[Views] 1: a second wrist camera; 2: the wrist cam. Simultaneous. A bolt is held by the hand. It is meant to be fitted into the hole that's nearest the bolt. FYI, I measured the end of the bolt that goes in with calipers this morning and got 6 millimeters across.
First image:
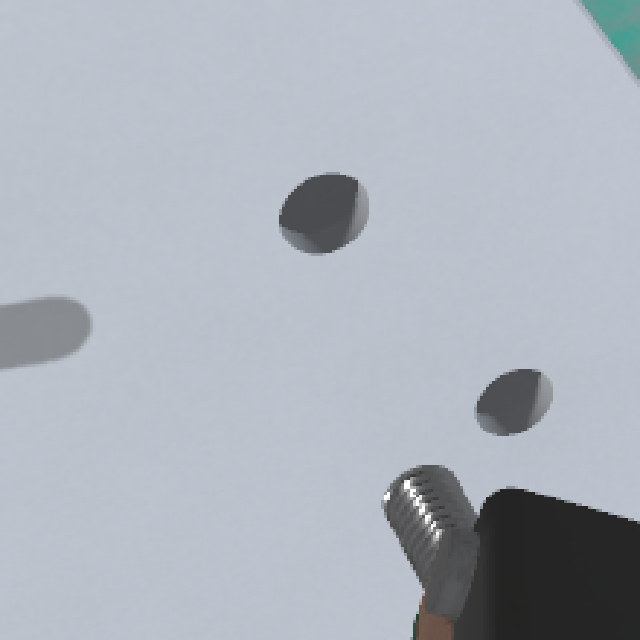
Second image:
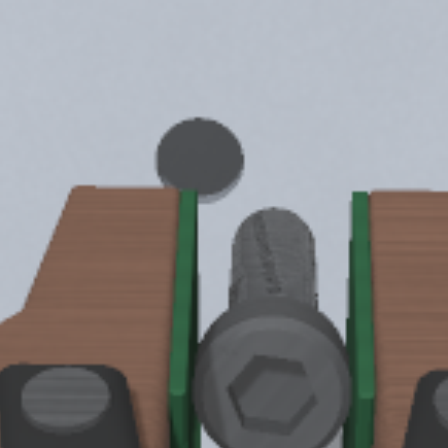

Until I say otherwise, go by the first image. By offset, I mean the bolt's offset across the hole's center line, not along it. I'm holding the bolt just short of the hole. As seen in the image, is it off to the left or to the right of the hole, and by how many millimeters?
To the left, 3.8 mm
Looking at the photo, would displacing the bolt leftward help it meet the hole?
No
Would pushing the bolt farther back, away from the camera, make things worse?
Yes
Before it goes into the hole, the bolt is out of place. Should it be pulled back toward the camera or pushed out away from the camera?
Pulled back
